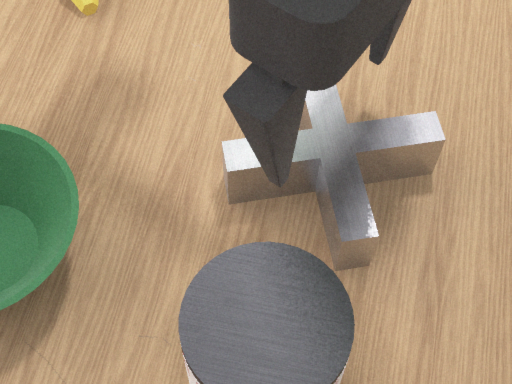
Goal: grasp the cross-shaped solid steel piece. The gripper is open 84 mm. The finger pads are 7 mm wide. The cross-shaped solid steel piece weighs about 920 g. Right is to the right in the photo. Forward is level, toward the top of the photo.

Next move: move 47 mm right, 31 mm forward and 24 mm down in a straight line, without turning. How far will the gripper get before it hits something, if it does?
About 18 mm
